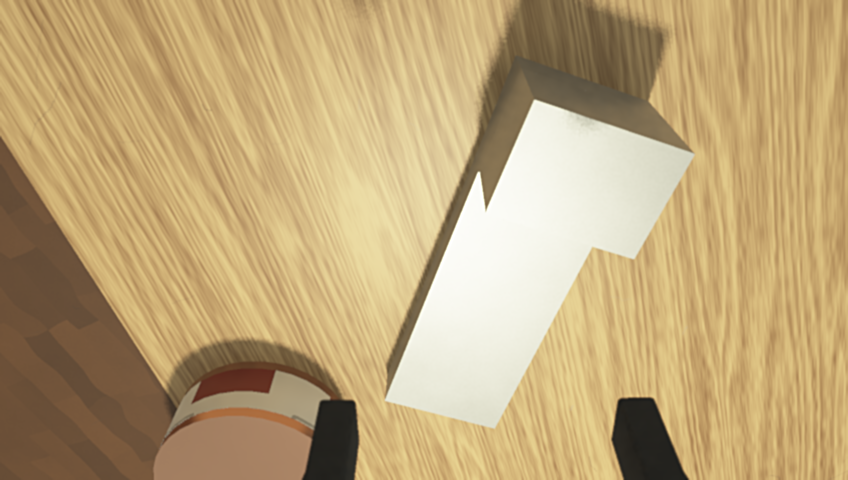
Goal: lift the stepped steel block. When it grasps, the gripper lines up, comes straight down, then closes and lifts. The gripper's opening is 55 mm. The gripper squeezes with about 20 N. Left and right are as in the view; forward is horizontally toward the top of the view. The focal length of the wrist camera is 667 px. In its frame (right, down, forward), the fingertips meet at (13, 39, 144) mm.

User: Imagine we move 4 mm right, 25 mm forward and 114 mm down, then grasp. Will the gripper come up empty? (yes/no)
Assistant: yes
